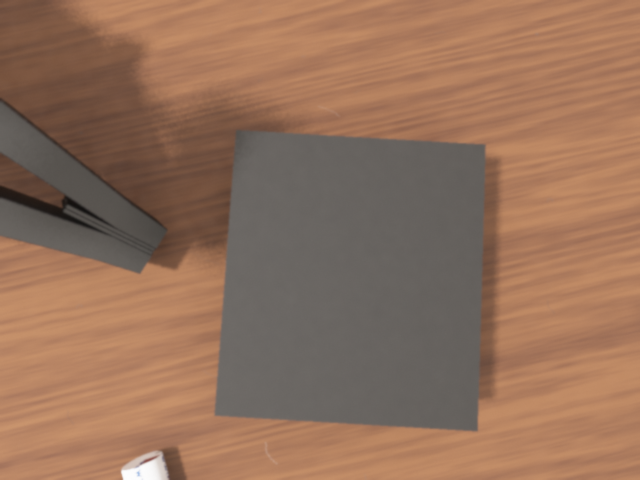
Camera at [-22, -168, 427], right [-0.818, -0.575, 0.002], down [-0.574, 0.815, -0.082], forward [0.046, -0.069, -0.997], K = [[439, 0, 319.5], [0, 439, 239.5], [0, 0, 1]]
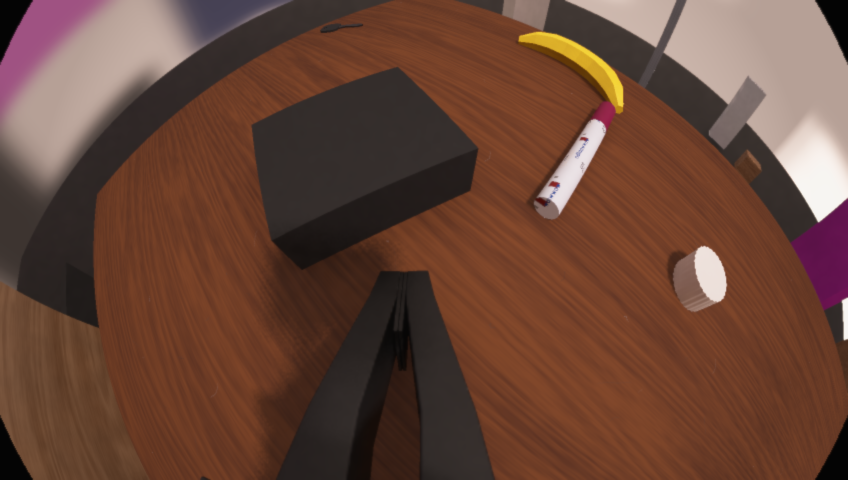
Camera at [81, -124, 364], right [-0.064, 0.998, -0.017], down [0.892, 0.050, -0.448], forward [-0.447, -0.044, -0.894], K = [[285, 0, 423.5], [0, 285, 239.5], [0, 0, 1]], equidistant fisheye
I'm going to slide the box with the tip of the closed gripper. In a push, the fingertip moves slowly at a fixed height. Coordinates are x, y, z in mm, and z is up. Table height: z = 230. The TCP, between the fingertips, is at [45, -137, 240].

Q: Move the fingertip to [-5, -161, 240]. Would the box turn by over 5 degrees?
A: No

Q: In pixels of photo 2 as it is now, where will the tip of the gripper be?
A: [369, 198]

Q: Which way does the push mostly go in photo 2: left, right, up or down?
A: up

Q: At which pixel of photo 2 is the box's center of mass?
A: [352, 151]

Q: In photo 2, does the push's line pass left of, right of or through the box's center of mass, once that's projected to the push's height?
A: Through it

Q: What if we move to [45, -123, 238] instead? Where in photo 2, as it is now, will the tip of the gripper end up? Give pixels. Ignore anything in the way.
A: [436, 295]
